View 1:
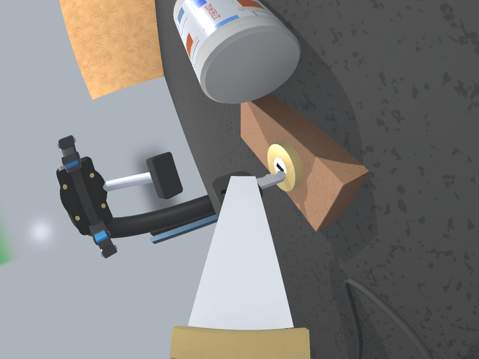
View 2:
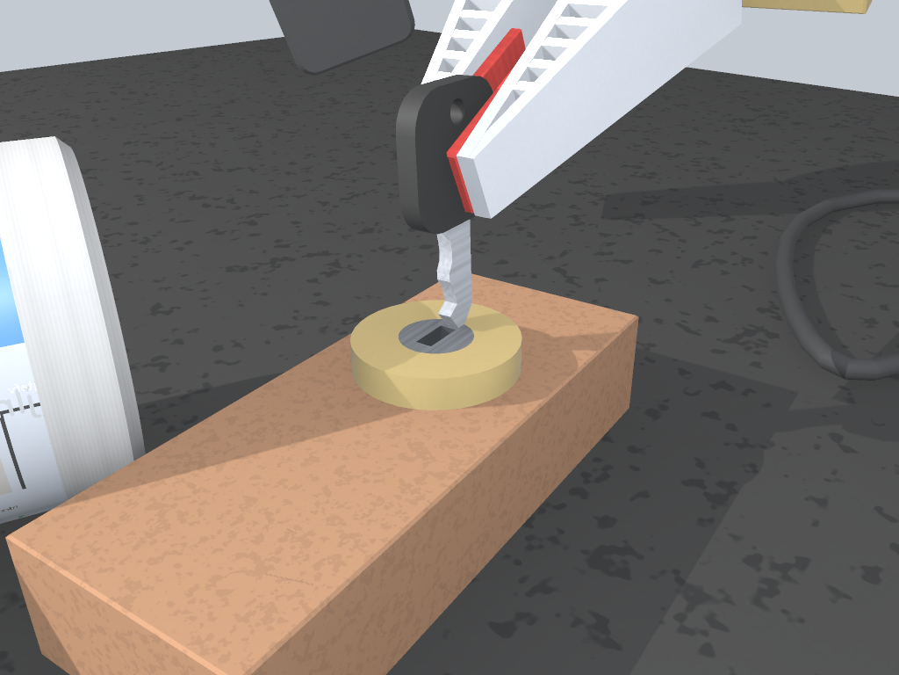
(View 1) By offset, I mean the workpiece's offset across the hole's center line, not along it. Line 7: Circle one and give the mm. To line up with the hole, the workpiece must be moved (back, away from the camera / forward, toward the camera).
Back, away from the camera, 2.9 mm
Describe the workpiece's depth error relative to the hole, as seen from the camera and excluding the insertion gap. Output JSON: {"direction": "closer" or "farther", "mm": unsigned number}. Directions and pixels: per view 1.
{"direction": "closer", "mm": 2.9}
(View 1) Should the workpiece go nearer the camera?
No
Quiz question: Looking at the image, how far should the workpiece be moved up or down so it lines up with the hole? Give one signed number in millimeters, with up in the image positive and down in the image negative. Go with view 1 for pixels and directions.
+4.4 mm
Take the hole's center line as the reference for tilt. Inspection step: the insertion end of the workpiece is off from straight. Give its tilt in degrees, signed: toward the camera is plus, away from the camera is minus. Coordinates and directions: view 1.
-2°
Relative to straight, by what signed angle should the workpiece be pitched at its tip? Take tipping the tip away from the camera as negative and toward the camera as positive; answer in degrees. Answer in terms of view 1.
+2°
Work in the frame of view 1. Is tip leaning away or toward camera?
away
